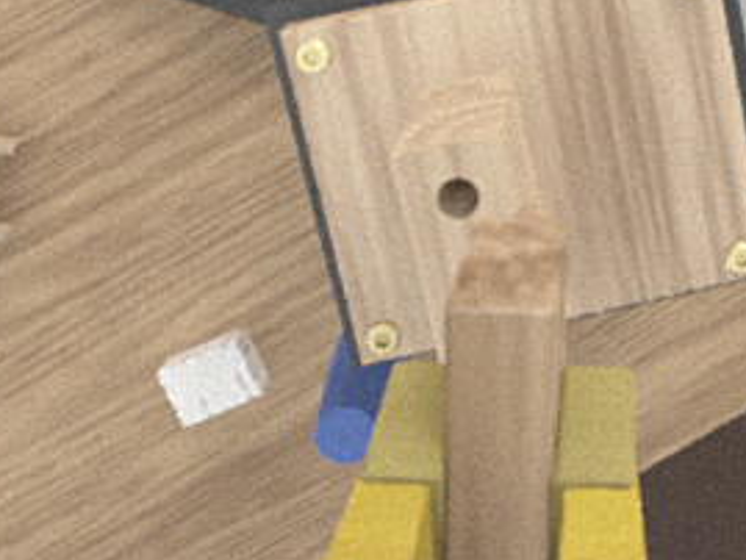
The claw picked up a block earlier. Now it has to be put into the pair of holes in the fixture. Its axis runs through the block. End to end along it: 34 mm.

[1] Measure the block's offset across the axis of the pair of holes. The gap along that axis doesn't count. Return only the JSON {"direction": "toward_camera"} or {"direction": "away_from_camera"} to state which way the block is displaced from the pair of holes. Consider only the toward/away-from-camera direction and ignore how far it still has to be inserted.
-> {"direction": "toward_camera"}

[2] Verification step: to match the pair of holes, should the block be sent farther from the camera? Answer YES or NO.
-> YES

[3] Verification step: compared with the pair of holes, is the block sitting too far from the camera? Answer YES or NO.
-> NO

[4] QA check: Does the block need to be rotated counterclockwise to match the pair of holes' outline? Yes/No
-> Yes

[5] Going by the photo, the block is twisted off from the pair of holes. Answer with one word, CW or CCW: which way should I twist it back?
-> CCW

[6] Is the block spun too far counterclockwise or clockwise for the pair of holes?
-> Clockwise

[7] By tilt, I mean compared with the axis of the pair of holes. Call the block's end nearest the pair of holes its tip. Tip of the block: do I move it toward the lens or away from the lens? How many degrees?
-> Away from the lens, 2°

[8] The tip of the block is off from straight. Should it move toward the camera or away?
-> away

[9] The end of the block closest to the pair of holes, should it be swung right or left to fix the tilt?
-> It should be swung left.

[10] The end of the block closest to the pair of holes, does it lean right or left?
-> It leans right.

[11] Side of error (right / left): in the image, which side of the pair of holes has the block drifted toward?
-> Right
